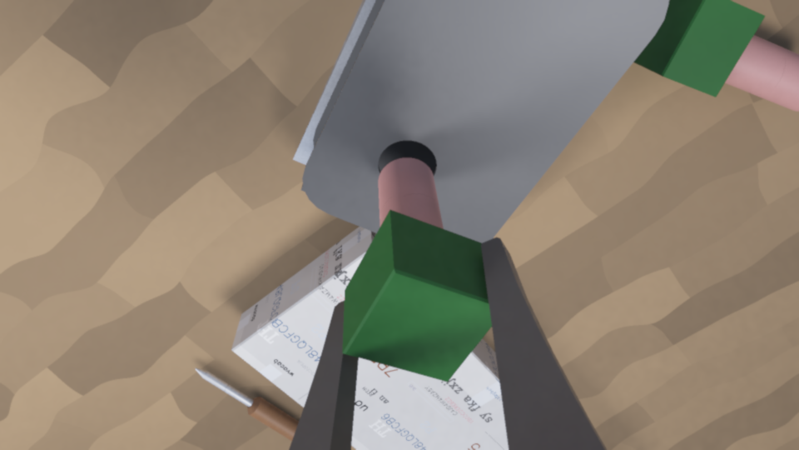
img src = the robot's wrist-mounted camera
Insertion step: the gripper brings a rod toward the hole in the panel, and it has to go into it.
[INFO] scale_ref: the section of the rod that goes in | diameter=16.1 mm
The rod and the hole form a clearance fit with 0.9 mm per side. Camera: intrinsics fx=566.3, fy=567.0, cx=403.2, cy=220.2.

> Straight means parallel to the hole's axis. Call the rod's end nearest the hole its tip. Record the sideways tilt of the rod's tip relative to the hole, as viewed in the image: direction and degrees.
Left, 4°

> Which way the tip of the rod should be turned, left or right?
It should be turned to the right.

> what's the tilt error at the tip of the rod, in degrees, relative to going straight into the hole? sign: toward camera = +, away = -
-2°

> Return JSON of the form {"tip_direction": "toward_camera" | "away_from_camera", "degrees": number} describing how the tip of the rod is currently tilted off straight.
{"tip_direction": "away_from_camera", "degrees": 2}

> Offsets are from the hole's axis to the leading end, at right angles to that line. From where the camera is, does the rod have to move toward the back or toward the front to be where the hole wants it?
back

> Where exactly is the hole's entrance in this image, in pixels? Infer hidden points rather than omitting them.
(407, 165)

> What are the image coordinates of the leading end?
(405, 179)

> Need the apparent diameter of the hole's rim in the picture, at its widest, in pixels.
59

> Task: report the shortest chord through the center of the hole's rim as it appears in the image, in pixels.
49

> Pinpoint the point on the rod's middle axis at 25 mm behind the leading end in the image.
(411, 231)

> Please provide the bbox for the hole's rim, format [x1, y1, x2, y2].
[378, 140, 436, 189]

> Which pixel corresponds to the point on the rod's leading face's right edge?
(429, 179)

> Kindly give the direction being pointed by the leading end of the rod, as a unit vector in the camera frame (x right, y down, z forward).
[-0.06, -0.59, 0.81]

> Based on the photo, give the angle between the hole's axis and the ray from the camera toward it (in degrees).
33

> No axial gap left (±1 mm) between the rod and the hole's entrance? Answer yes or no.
no

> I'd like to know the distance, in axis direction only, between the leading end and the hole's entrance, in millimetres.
9

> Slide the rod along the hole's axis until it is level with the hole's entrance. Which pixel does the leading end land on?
(406, 163)
